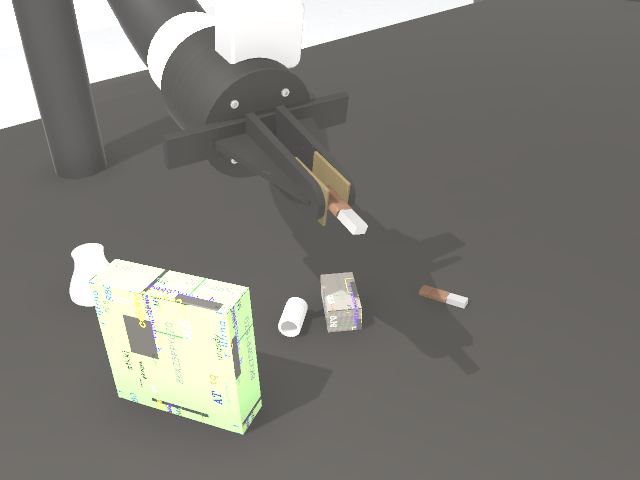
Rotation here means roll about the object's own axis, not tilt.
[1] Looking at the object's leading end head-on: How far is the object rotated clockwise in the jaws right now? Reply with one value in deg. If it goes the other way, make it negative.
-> +16
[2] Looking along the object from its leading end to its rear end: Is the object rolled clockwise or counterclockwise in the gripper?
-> Clockwise
